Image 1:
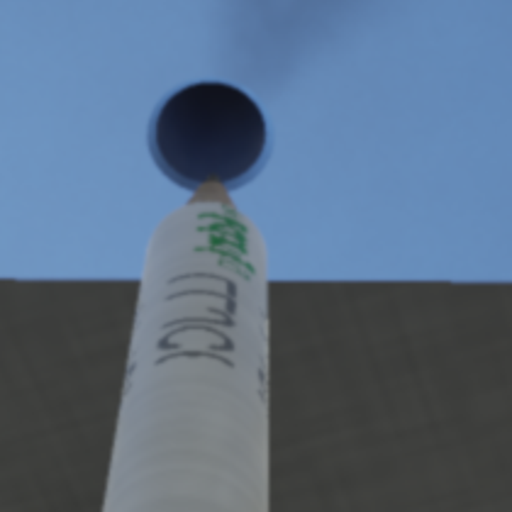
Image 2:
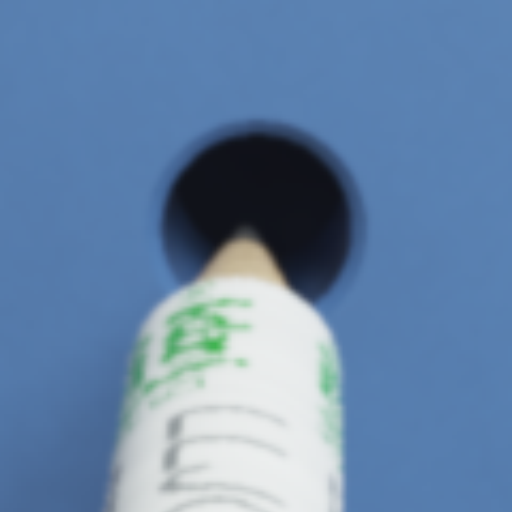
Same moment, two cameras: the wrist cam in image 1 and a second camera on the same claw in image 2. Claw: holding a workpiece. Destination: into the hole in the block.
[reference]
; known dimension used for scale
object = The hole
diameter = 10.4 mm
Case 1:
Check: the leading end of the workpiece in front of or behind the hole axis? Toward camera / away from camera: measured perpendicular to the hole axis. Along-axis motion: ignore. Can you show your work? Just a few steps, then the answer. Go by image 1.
Leading end at (213, 178), hole at (210, 136)
Gap along the axis ≈ 7.2 mm
Pushed straight in, it lands at (215, 143)
Its miss has a component of 6.8 px away from the viewer
Scale that way ≈ 9.81 px/mm
Offset = 6.8 / 9.81 = 0.7 mm
Answer: behind
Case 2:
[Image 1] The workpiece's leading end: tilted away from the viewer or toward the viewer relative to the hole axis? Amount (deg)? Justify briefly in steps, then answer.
If it were straight, the workpiece would be seen about 26° from end-on
It's seen about 17° from end-on
Its back end leans 26 - 17 = 9° toward the viewer, so its leading end points away from the viewer
Answer: away, 9 degrees
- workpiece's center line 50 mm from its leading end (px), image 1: (195, 398)
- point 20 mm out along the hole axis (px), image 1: (202, 237)
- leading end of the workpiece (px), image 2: (245, 236)
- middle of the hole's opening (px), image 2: (256, 231)
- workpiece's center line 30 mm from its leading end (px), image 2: (229, 441)
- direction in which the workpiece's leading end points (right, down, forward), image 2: [0.05, -0.43, 0.90]
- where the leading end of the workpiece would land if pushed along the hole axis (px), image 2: (247, 217)
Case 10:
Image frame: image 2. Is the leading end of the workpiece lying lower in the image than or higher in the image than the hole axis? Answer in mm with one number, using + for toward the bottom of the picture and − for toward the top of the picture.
-0.7
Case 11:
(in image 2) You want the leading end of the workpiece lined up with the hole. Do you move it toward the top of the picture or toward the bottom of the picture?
down
